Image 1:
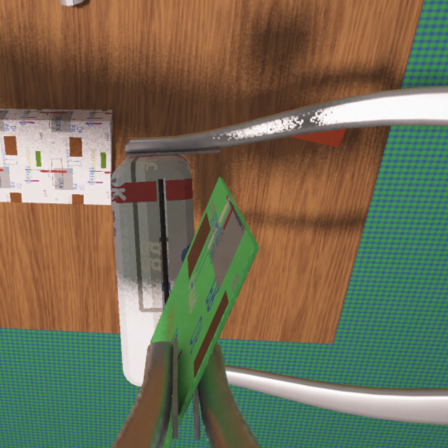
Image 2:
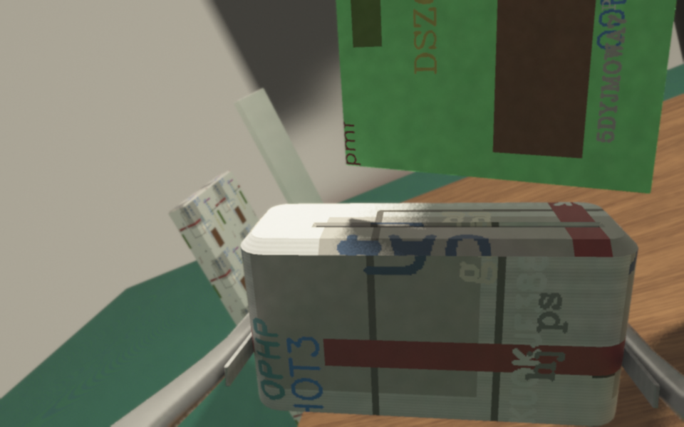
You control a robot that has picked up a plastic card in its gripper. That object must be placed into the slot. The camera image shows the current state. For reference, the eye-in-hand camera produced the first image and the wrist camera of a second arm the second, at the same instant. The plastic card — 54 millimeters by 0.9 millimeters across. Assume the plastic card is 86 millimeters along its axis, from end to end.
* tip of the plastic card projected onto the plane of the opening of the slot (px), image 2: (474, 236)
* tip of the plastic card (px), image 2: (476, 177)
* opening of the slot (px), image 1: (165, 265)
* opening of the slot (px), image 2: (452, 224)
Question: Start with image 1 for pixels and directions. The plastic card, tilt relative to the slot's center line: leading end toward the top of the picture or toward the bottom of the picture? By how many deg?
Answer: up, 1°
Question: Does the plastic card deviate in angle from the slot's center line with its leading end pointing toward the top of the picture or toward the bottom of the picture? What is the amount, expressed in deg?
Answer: up, 1°
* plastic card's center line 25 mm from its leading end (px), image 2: (479, 28)
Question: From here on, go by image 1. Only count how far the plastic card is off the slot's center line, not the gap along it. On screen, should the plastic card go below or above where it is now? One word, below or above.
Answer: below
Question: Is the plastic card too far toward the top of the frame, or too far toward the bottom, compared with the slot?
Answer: Too far toward the top
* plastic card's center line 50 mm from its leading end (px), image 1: (187, 320)
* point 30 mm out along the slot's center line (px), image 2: (454, 67)
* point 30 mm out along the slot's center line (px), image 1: (162, 293)
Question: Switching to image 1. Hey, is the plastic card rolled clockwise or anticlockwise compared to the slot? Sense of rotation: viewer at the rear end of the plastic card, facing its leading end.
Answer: clockwise
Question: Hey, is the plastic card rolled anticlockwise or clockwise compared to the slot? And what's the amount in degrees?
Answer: clockwise, 24°
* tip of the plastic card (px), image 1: (184, 262)
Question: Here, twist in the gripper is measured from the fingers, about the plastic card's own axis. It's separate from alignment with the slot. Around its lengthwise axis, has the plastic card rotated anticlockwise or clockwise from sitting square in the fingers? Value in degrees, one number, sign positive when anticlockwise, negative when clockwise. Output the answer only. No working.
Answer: -23
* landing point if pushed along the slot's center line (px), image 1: (184, 253)
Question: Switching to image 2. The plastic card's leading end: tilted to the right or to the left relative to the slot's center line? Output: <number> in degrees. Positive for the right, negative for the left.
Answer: 1
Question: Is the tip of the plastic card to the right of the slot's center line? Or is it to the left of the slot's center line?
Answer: right
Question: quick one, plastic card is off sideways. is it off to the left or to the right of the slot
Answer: to the right
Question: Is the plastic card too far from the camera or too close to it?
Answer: Too close to the camera, by 5.9 mm.
